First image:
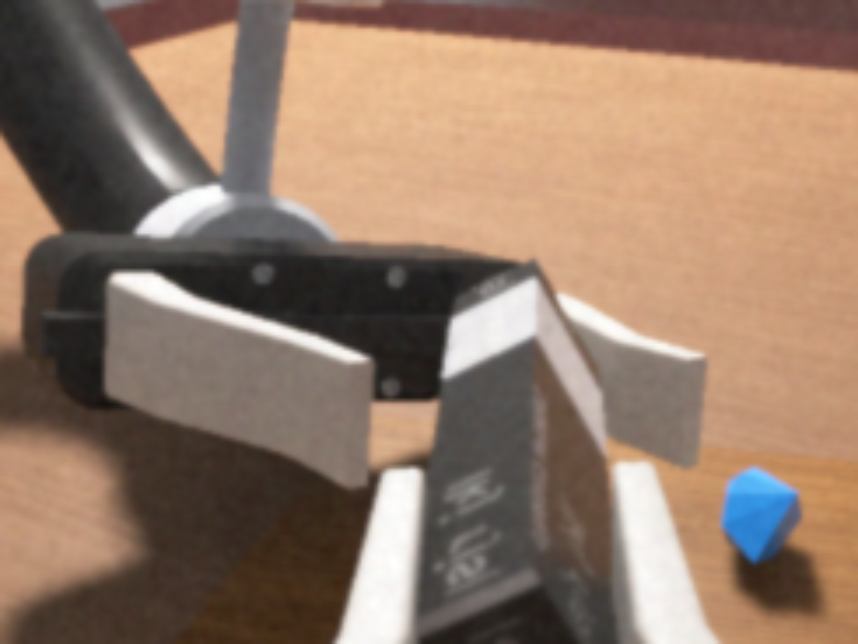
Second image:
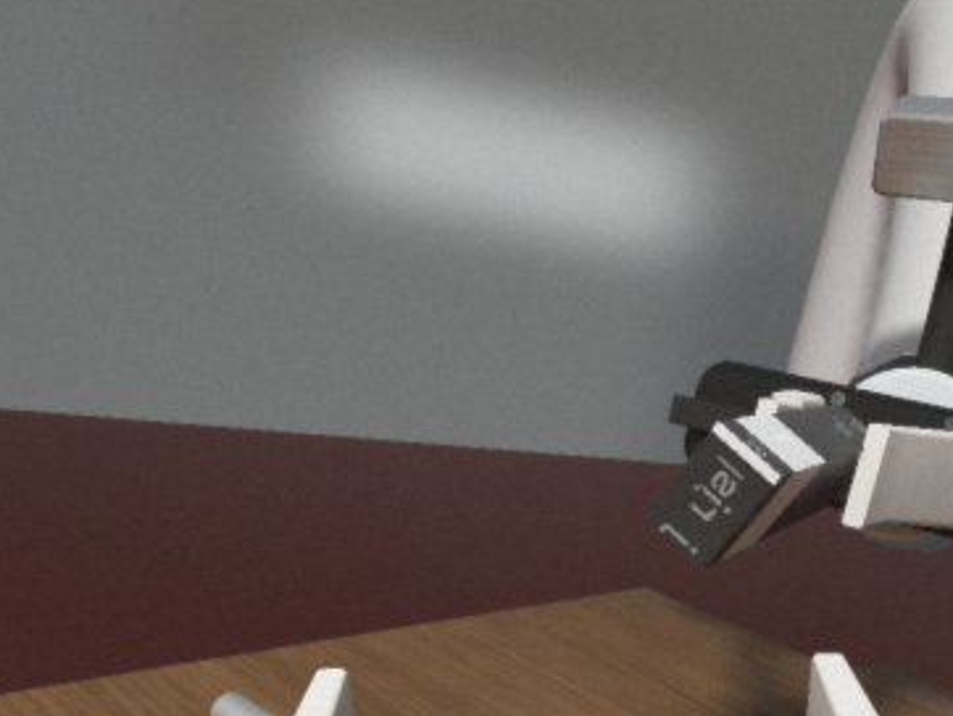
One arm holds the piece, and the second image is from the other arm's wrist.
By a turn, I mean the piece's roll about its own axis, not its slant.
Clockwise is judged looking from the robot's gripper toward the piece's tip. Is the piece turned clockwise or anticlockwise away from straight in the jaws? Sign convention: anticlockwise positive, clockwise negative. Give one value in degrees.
27
